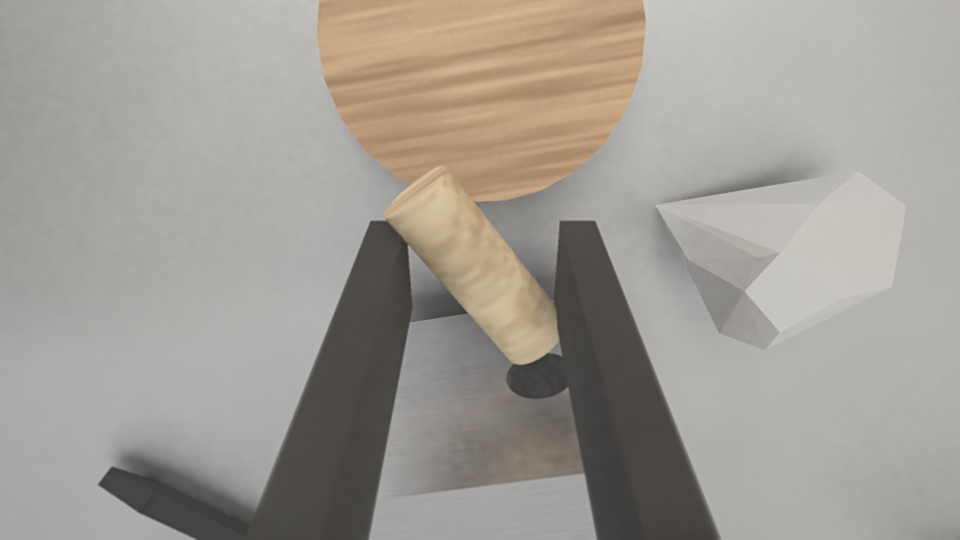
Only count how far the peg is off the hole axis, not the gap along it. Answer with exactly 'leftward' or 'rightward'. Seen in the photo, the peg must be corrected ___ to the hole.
leftward

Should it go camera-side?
No.

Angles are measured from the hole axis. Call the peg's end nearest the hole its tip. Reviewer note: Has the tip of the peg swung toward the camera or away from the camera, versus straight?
The tip has swung 2.5° toward the camera.

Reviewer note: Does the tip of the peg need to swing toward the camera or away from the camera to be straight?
The tip needs to swing 2.5° away from the camera.

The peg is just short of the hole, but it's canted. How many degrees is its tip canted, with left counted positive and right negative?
-25.7°

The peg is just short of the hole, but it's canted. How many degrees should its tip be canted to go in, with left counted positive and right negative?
+25.7°
